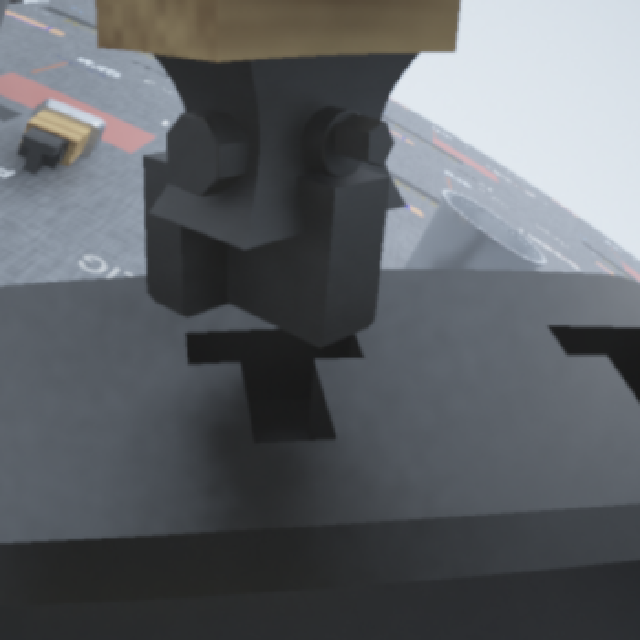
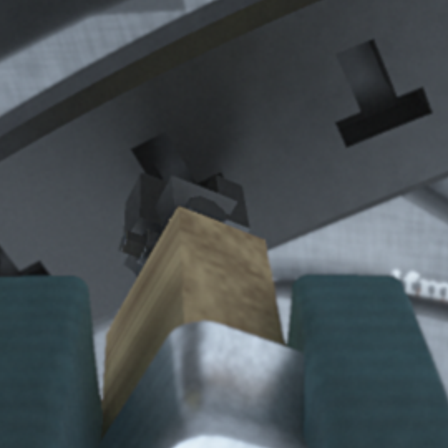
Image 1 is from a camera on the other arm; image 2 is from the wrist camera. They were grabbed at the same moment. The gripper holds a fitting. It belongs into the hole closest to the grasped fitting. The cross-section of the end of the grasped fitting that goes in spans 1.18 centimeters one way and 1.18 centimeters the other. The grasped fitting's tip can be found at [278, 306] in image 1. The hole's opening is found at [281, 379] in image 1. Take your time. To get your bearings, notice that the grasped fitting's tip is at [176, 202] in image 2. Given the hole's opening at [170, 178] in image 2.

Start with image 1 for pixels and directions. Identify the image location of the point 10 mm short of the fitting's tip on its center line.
[285, 153]
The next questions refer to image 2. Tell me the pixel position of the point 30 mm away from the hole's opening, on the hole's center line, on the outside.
[164, 313]
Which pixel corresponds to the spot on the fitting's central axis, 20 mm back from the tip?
[182, 310]
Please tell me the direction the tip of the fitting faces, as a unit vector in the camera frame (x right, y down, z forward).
[-0.03, -0.76, 0.65]
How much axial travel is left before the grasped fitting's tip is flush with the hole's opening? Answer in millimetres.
5.0 mm
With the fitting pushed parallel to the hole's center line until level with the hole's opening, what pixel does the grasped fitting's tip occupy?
[177, 185]
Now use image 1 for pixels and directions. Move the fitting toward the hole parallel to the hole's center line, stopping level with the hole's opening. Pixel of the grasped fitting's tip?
[275, 368]
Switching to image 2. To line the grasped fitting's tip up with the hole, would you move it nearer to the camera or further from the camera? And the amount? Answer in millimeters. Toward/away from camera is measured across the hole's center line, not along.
0.9 mm nearer
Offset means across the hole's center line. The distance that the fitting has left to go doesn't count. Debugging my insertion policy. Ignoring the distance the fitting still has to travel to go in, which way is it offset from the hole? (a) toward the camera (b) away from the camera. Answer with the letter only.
b
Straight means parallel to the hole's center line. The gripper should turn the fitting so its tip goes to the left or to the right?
So the tip goes to the right.
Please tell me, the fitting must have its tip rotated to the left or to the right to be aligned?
To the right.
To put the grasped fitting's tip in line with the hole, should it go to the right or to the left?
Left
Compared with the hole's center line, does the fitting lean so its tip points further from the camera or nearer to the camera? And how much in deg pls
7° nearer
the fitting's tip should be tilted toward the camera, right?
no
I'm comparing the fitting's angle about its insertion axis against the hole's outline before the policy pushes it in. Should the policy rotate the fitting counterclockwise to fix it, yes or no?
No.
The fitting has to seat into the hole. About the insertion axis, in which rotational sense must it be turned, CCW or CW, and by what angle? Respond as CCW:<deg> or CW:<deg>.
CW:36
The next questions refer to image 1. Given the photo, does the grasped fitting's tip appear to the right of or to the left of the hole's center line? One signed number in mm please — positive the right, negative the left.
-0.5
